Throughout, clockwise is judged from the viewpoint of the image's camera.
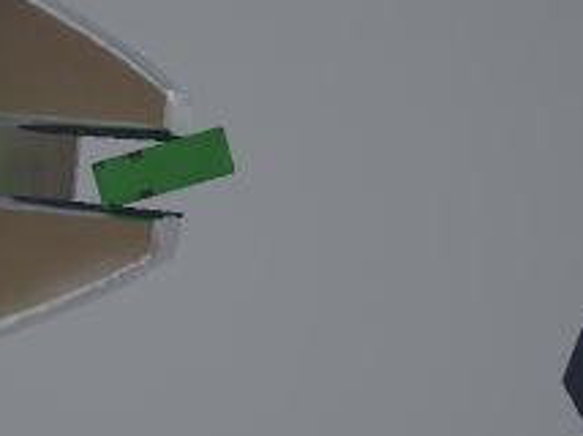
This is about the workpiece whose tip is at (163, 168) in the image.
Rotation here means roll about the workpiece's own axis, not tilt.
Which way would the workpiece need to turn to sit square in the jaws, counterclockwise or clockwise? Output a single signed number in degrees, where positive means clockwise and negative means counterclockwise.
21.6
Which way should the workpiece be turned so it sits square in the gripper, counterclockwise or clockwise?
clockwise
